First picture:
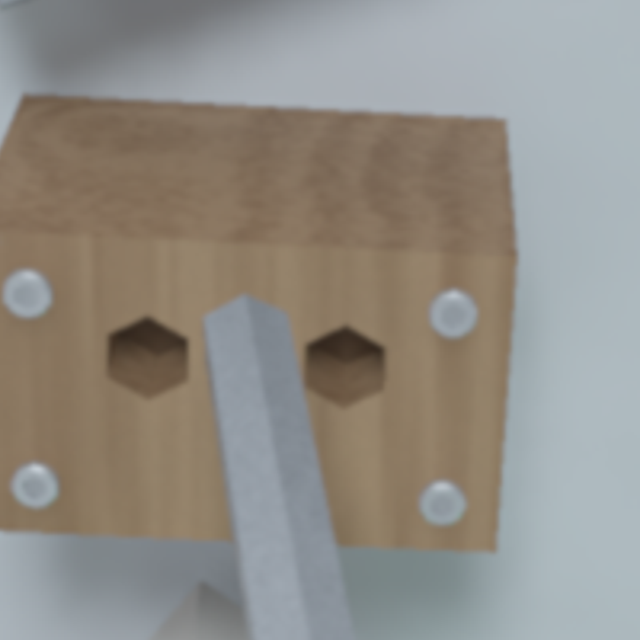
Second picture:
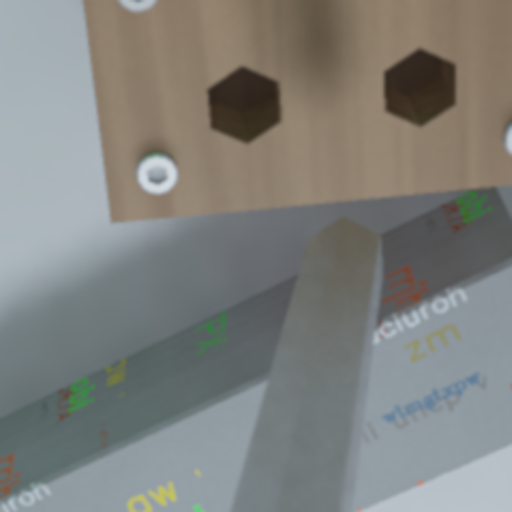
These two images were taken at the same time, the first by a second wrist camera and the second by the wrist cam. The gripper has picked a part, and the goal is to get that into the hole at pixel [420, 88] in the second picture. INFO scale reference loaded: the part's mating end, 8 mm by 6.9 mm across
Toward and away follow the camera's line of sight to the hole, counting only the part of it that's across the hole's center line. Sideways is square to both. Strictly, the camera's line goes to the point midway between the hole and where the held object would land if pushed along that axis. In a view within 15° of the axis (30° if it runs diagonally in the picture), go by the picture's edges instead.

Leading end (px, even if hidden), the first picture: (245, 331)
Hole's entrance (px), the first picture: (148, 358)
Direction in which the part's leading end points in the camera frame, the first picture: [-0.17, -0.65, 0.74]
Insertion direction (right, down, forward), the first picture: [-0.02, -0.52, 0.85]
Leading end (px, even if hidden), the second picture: (345, 254)
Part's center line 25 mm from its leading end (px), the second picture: (327, 344)
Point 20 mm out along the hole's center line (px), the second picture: (453, 163)
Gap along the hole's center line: 15.6 mm
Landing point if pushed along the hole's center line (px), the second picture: (329, 190)
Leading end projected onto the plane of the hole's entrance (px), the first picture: (256, 258)
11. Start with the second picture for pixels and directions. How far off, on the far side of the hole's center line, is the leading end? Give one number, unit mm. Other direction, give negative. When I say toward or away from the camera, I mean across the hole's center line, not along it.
+7.1
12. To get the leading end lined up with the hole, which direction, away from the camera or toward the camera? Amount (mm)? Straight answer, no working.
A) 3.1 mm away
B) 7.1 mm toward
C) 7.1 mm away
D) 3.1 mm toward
B
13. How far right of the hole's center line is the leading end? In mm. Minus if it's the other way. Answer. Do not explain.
-12.1
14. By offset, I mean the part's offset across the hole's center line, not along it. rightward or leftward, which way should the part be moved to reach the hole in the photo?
rightward
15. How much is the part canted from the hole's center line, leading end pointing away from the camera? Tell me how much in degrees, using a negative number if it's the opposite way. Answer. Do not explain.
+11
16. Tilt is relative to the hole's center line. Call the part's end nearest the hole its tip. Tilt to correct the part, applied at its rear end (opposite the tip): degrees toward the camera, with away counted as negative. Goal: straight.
-11°
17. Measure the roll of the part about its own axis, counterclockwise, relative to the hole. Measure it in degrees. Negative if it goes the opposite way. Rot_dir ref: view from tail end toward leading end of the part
+1
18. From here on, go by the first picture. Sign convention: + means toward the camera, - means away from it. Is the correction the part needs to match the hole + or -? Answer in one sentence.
The correction is -.
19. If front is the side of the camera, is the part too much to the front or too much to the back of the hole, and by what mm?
Too much to the front, 11.7 mm.
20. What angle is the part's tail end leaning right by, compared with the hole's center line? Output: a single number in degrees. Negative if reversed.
+11
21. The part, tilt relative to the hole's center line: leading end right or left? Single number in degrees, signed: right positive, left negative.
-11
